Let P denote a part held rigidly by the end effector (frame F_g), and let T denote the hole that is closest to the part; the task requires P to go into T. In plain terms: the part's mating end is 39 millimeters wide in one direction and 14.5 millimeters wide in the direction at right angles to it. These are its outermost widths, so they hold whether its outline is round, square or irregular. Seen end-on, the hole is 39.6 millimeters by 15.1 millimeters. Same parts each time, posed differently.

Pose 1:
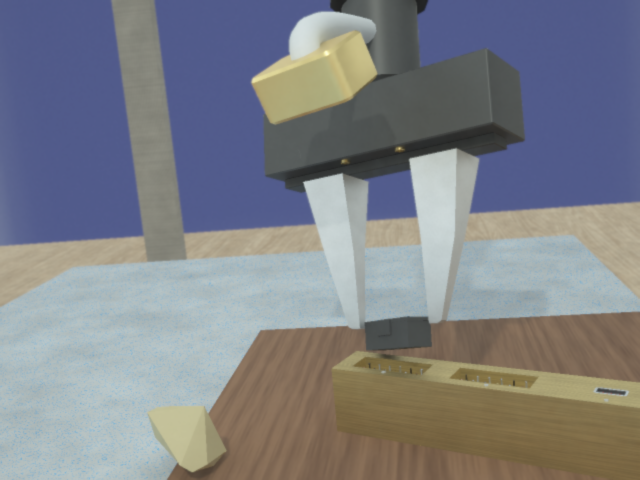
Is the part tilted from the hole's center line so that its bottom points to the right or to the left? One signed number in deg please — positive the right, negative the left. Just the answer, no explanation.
-1
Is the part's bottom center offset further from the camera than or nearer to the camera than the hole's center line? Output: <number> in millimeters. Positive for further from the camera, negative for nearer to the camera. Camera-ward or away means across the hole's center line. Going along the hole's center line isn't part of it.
4.8
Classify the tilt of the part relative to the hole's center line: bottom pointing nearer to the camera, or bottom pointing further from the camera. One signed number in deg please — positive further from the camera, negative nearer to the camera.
-21
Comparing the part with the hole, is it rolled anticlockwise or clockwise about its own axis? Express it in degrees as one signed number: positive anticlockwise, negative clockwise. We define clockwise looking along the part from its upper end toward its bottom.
-28
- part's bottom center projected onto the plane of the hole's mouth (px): (398, 361)

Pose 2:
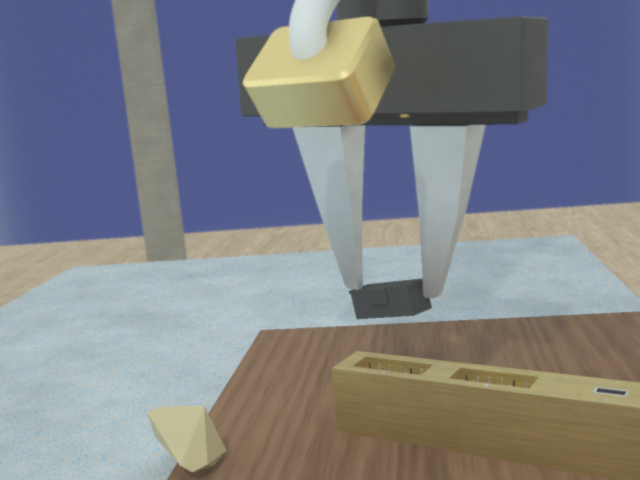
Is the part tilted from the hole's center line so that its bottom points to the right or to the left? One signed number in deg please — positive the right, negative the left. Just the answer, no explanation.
8
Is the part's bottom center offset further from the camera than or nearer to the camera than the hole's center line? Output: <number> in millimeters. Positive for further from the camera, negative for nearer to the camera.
-5.3
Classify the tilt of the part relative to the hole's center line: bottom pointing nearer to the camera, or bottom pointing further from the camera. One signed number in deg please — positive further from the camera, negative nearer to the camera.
-8
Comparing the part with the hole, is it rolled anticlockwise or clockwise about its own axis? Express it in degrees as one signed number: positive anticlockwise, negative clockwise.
-14
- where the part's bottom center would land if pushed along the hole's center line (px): (397, 368)
